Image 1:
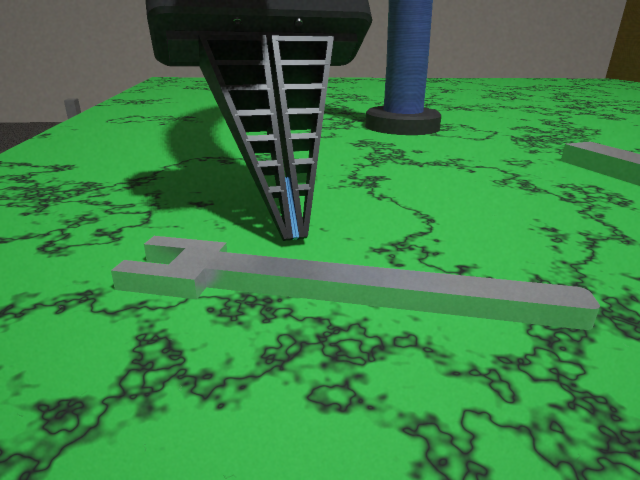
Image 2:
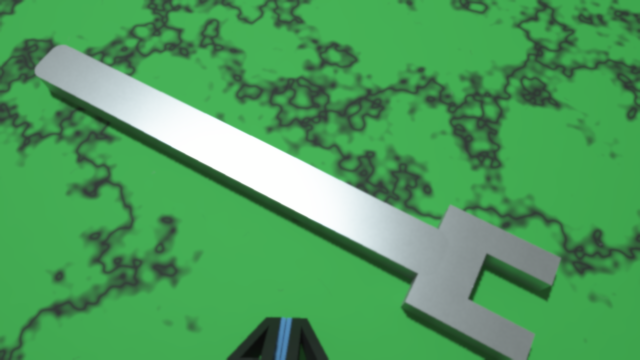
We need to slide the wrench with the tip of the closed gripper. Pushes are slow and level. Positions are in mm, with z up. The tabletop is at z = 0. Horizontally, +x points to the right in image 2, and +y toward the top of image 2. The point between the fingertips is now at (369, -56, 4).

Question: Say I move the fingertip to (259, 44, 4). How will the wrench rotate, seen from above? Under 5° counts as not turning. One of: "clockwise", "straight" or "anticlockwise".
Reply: straight
